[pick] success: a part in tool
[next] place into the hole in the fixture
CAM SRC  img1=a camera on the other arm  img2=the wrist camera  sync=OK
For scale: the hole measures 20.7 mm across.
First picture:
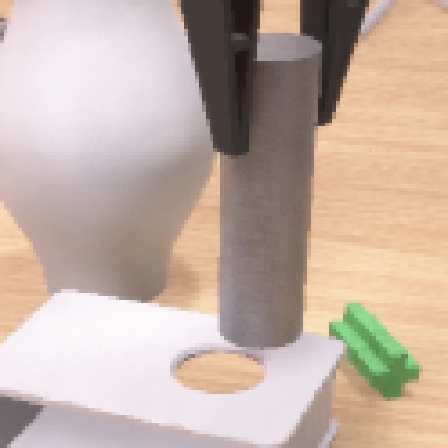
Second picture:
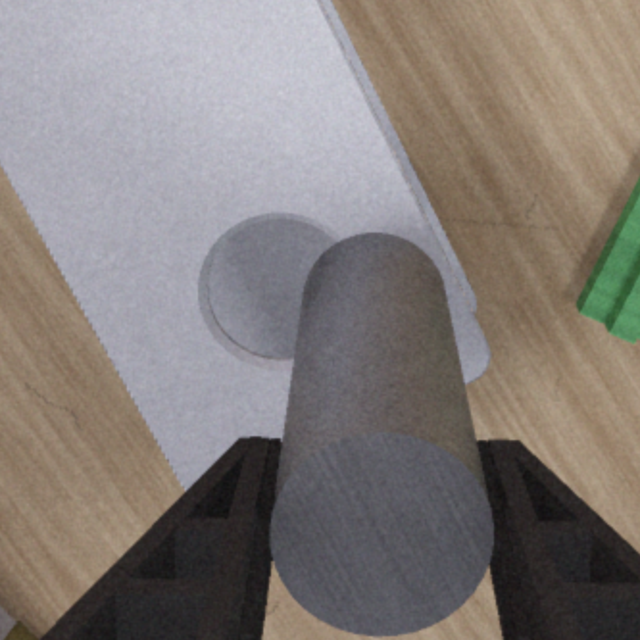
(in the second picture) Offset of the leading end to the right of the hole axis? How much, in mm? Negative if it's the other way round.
12.7
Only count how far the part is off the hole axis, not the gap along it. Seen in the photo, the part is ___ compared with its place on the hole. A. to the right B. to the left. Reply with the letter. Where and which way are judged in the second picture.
A
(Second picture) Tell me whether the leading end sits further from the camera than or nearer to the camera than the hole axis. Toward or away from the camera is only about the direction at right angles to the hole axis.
nearer
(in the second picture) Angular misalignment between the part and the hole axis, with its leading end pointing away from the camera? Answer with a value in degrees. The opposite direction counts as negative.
0
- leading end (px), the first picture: [260, 328]
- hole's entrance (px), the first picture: [220, 367]
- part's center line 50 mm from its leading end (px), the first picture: [269, 103]
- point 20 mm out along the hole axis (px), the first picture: [221, 285]
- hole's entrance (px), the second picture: [281, 292]
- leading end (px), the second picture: [374, 301]
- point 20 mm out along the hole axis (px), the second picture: [270, 346]
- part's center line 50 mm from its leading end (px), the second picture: [380, 477]
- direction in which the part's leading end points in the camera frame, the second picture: [-0.01, -0.22, 0.98]
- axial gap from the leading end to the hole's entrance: 4.8 mm
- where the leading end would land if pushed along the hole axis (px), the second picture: [374, 290]
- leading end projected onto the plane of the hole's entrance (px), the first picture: [259, 347]
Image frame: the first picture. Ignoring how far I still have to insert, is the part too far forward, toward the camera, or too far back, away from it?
It's too far back.
